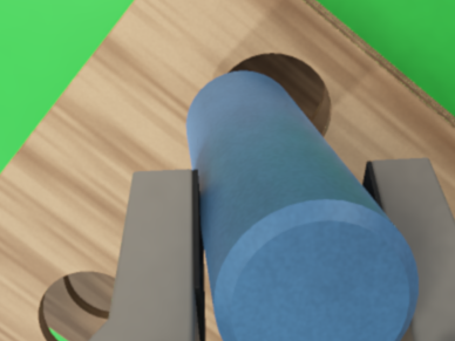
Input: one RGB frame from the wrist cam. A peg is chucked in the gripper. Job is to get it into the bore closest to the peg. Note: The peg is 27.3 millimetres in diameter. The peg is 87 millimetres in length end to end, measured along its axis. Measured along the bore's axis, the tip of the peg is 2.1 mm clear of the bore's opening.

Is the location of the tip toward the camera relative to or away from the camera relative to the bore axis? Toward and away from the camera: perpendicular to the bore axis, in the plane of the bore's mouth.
Away
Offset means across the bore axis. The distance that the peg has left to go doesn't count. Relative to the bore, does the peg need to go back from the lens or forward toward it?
Forward toward the lens, 3 mm.
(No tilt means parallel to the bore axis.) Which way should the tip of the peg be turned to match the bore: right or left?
Right
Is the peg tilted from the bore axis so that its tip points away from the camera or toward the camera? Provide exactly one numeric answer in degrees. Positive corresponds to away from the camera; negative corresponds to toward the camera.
1
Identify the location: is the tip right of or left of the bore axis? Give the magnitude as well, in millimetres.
Left, 8 mm
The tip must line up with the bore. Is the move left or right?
Right
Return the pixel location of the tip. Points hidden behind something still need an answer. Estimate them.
(240, 123)
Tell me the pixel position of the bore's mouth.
(272, 110)
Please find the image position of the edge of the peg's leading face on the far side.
(237, 167)
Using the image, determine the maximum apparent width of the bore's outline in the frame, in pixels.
118 px
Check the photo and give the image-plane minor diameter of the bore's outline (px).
112 px
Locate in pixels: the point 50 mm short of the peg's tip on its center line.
(274, 198)
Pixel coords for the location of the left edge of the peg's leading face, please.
(193, 121)
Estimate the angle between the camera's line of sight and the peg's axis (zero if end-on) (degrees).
17°
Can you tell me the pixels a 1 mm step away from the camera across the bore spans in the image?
3.9
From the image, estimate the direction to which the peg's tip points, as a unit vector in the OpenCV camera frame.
[-0.13, -0.24, 0.96]
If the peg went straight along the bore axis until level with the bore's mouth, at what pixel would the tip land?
(241, 120)
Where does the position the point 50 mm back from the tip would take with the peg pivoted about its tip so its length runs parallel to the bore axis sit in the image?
(228, 202)
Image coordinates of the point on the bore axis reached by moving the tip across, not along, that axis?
(272, 113)
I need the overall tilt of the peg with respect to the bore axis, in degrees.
9°
